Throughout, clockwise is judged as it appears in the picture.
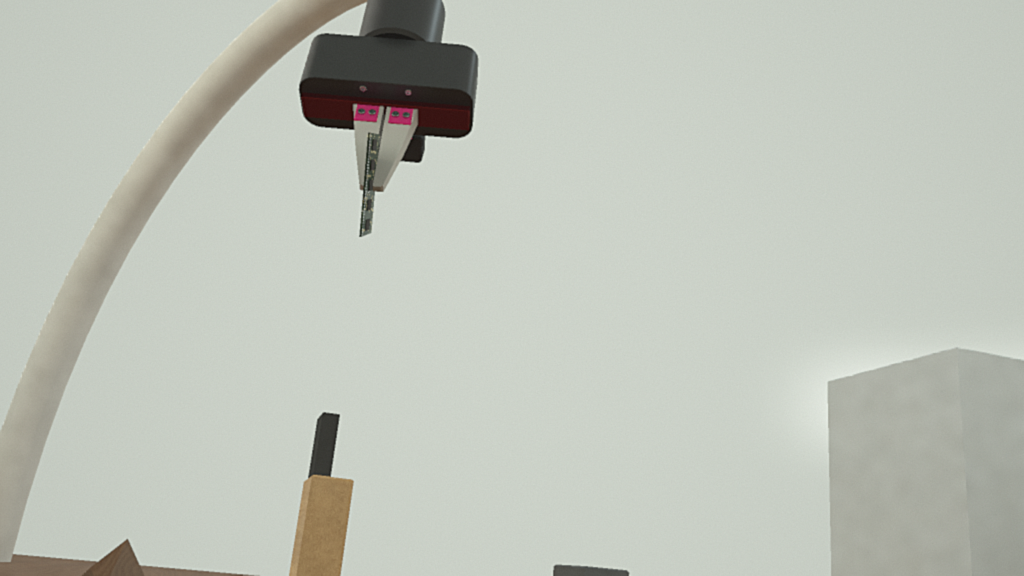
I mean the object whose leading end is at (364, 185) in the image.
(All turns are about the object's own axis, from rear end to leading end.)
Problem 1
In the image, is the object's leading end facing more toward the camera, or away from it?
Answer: Toward
